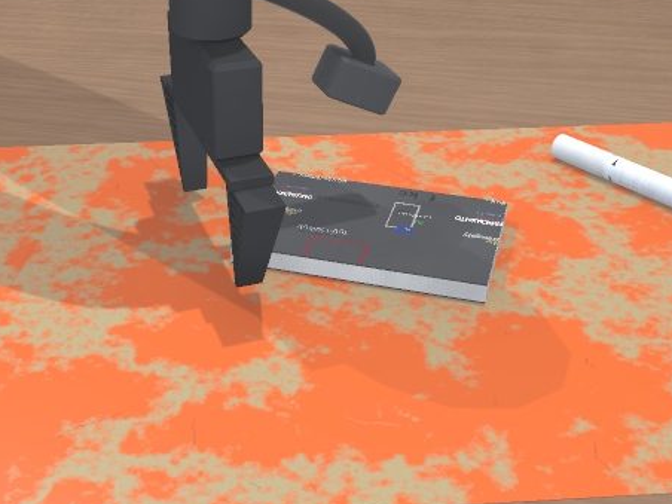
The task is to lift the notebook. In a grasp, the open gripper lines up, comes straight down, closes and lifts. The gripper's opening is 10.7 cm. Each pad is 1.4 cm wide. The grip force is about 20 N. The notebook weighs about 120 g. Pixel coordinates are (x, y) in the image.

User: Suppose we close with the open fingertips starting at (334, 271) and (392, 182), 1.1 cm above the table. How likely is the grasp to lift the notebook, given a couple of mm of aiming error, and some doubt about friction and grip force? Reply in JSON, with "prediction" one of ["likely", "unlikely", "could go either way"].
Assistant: {"prediction": "could go either way"}
